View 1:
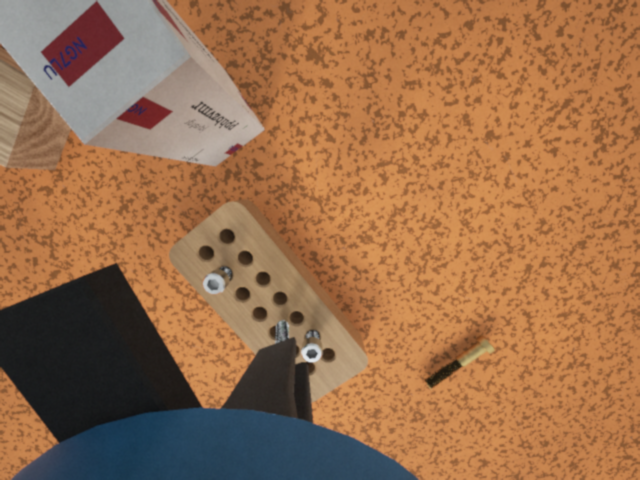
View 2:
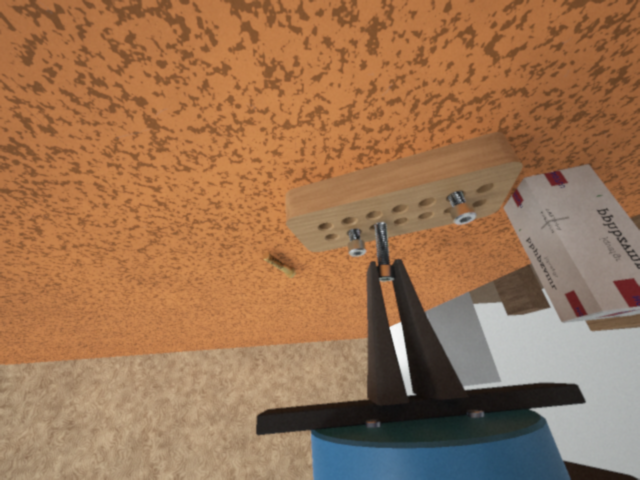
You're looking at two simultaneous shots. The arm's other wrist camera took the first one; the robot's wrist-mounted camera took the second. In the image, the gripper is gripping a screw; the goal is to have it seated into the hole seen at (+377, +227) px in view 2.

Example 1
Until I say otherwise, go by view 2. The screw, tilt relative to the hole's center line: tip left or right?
right
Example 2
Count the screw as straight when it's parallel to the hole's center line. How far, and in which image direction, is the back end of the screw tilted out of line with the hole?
7.0° to the left
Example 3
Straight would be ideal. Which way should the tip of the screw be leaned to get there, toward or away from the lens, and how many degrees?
Away from the lens, 4.3°
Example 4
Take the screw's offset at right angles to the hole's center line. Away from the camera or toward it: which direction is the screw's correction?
Away from the camera.
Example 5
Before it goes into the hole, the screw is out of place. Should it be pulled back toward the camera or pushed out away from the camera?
Pushed out
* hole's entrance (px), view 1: [296, 318]
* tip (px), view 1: [282, 325]
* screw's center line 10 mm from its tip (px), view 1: [282, 338]
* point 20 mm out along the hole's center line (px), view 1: [292, 344]
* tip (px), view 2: [380, 224]
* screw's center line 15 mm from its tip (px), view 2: [382, 252]
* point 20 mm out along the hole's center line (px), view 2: [384, 262]
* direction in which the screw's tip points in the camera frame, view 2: [0.01, -0.93, 0.37]
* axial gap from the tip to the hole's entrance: 2.2 mm
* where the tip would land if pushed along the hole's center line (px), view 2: [379, 220]
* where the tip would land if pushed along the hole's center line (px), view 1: [283, 322]
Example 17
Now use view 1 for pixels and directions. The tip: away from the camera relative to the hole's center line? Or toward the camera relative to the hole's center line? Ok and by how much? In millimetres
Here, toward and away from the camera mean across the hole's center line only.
away, 3.7 mm
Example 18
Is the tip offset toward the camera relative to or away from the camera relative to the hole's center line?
away
